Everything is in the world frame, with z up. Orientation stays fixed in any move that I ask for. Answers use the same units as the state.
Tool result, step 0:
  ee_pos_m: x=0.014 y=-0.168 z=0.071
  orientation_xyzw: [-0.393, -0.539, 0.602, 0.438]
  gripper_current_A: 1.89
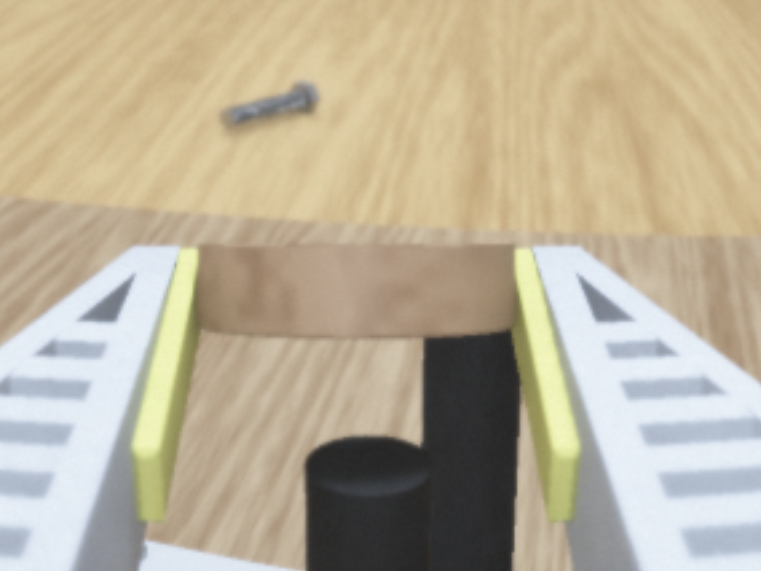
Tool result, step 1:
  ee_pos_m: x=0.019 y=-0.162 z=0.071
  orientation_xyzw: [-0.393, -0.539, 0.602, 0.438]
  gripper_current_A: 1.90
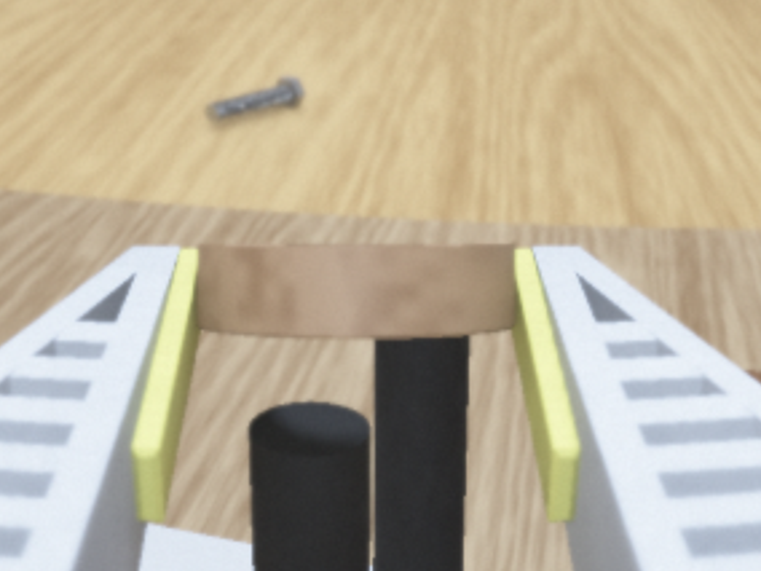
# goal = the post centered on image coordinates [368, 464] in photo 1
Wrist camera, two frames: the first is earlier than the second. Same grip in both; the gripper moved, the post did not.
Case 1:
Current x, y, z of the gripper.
x=0.019 y=-0.162 z=0.071
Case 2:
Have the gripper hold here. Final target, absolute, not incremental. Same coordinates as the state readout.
x=0.019 y=-0.162 z=0.071
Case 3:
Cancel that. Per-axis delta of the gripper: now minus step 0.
x=0.005 y=0.006 z=0.000
